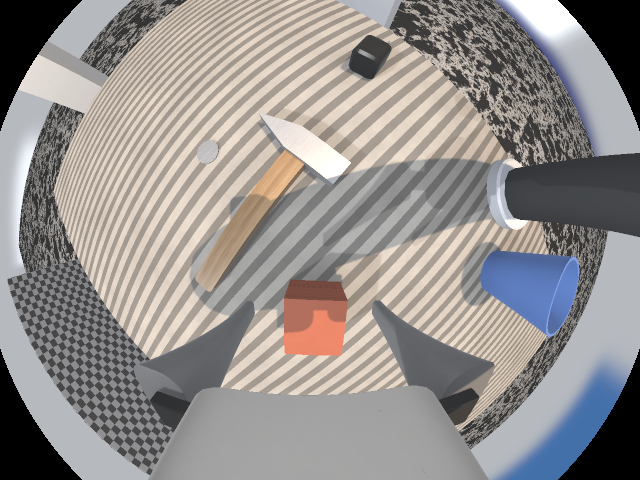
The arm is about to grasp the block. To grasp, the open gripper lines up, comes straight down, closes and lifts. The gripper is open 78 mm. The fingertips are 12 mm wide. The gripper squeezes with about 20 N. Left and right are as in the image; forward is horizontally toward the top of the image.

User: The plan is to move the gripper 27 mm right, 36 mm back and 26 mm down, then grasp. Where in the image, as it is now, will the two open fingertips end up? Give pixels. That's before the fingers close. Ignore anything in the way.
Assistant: (298, 334) and (390, 329)

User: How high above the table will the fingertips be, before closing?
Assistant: 40 mm

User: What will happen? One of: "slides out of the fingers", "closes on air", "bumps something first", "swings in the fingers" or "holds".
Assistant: bumps something first
